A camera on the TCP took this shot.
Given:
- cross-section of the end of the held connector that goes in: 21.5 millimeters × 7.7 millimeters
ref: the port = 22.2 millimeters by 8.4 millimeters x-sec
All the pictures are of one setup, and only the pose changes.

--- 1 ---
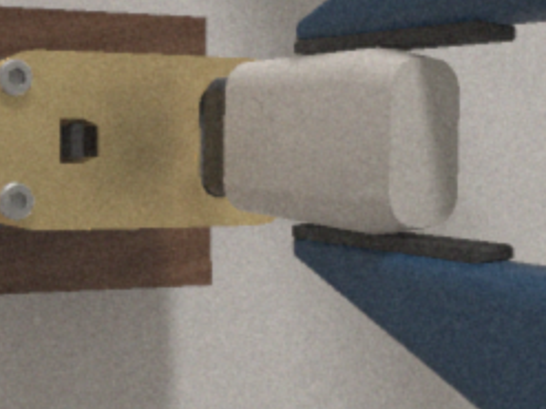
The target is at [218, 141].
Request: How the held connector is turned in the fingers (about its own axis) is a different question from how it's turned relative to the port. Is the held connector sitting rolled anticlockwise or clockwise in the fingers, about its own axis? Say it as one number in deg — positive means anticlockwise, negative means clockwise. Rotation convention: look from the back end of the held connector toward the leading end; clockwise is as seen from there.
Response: 0
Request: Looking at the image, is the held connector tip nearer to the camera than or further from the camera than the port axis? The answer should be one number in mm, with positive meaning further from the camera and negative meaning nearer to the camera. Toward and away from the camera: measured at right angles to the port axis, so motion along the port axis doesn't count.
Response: -6.4
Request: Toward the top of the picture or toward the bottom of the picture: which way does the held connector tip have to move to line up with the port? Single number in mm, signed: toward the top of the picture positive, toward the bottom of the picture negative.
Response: -1.1
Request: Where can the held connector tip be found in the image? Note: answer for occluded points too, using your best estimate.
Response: [221, 135]
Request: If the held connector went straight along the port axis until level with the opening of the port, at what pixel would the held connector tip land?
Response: [189, 138]
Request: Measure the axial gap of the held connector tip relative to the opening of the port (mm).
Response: 10.1

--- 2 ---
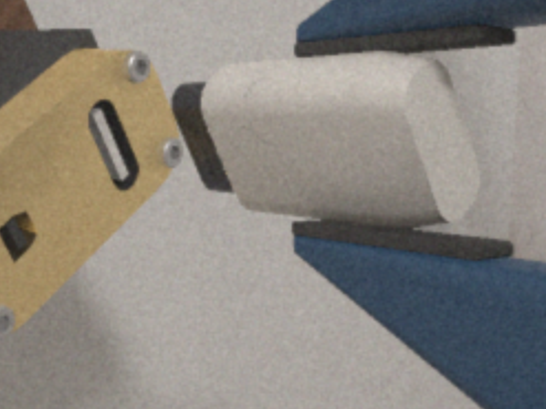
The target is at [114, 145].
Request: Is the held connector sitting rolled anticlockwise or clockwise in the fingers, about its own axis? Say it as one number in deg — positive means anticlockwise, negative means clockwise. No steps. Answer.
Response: 32
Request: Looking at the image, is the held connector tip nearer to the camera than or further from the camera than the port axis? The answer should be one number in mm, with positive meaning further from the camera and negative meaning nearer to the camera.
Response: -4.5
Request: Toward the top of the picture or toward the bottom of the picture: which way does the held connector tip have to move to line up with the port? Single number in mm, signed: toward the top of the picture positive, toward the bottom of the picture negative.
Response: -4.0
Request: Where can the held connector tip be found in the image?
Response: [199, 137]
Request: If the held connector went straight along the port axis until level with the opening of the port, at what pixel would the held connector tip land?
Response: [101, 124]
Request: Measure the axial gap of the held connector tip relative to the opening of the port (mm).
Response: 24.1

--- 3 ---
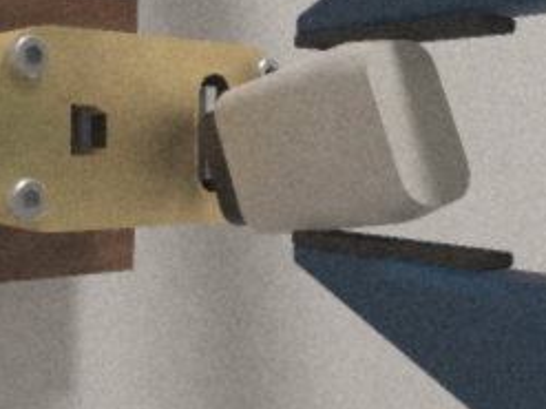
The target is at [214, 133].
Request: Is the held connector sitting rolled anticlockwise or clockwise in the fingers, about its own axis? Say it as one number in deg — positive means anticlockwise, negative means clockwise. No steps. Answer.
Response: 11
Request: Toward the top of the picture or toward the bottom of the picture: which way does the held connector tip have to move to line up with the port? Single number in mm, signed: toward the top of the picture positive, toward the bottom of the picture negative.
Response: 6.3
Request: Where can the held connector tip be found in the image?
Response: [226, 168]
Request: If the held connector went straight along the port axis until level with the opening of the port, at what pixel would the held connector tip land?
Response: [213, 167]
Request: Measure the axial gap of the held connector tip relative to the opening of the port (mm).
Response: 3.0

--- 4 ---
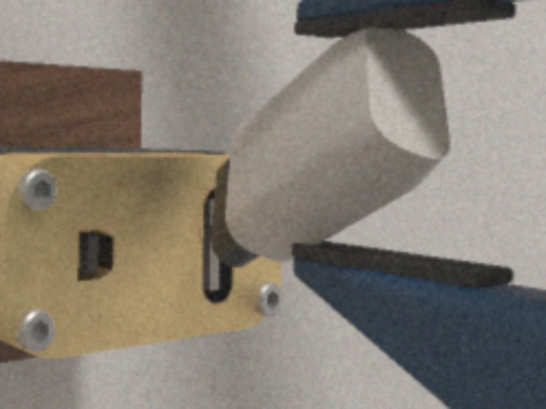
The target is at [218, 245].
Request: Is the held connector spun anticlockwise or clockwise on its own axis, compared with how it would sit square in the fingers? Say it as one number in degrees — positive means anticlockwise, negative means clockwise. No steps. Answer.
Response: -25
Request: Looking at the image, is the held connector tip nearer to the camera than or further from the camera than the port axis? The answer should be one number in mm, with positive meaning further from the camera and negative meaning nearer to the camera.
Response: -5.5
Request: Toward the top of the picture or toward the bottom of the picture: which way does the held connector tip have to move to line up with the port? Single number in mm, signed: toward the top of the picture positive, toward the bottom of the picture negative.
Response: -6.1
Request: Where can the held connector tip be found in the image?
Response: [232, 213]
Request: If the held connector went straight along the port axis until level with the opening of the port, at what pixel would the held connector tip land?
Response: [201, 209]
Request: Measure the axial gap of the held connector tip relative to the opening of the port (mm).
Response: 6.9

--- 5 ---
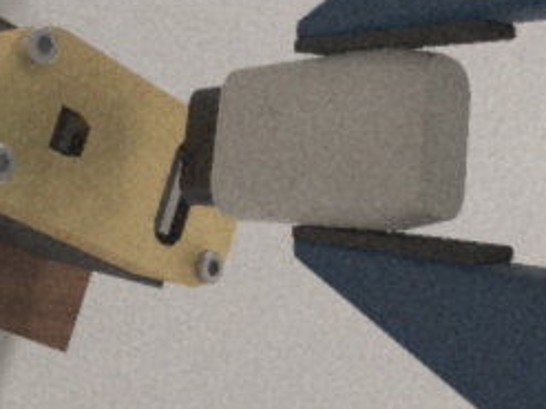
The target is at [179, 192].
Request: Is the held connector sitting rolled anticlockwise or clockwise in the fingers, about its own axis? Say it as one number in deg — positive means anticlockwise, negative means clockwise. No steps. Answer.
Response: -12
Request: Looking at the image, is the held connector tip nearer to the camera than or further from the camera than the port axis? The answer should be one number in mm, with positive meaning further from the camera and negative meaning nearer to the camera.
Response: -9.0
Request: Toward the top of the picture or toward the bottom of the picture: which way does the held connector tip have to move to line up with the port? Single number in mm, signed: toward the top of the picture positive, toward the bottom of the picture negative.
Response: -8.9
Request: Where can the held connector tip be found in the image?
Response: [197, 146]
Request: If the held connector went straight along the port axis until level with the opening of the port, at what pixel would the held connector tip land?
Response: [148, 145]
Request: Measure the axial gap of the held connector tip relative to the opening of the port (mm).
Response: 12.1

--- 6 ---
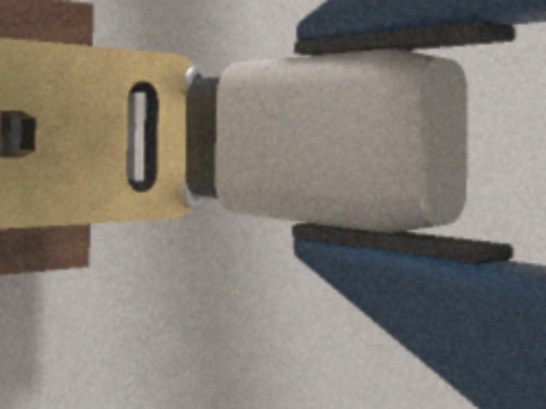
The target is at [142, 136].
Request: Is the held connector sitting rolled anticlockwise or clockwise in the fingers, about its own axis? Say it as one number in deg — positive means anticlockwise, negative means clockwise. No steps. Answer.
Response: 0
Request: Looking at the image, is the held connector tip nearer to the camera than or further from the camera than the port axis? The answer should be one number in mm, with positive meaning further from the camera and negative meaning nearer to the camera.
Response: 0.0
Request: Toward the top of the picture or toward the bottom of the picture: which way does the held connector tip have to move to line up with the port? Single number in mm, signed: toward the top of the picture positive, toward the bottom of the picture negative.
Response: 0.0
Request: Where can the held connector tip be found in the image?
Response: [199, 137]
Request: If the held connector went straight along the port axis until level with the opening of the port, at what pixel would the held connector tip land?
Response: [142, 136]
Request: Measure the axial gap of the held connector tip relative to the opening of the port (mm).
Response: 14.2

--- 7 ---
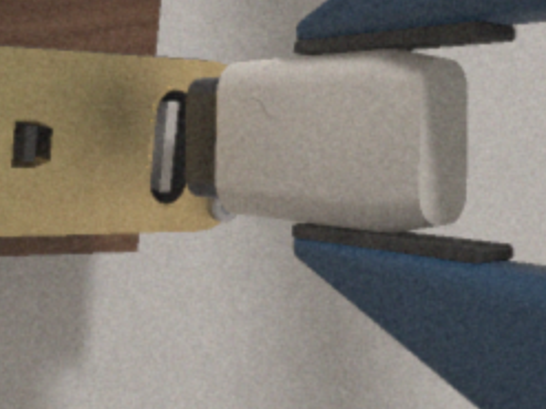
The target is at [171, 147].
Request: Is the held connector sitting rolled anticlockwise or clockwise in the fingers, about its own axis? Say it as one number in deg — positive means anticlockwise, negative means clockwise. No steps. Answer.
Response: 0
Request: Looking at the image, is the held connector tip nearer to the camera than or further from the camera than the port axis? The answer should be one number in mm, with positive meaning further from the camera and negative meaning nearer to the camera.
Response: -1.0
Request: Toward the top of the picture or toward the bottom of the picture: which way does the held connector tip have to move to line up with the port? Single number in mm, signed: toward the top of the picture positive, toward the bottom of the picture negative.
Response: -2.8
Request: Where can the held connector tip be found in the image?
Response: [199, 137]
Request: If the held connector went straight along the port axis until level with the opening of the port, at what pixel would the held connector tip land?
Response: [170, 132]
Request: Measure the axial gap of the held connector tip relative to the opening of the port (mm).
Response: 8.2

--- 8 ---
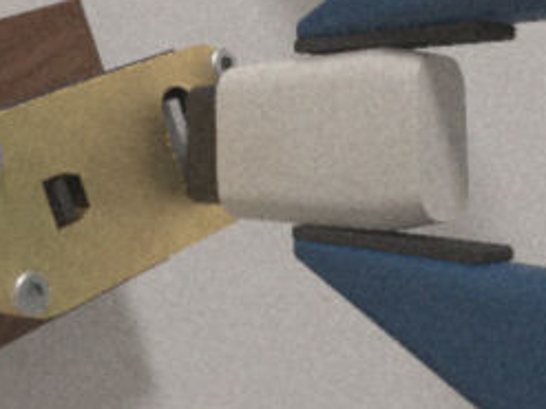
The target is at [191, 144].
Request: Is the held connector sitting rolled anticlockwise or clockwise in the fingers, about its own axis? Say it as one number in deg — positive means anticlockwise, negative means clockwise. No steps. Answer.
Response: 0
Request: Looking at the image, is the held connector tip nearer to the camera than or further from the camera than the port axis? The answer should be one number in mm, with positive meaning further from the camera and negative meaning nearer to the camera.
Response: 0.1
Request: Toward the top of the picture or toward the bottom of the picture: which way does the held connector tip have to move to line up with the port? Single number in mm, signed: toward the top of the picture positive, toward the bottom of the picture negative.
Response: 0.3
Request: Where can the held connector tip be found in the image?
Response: [201, 144]
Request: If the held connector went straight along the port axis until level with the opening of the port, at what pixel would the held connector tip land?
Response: [191, 145]
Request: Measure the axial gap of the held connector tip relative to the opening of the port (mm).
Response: 2.2
